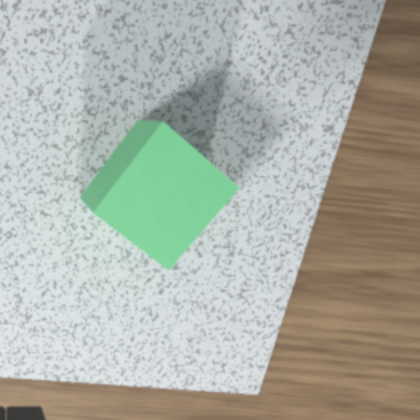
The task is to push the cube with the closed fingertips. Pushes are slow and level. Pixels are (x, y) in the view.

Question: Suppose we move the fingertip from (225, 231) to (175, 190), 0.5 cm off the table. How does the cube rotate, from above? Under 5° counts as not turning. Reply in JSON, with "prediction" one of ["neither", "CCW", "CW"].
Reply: {"prediction": "CCW"}
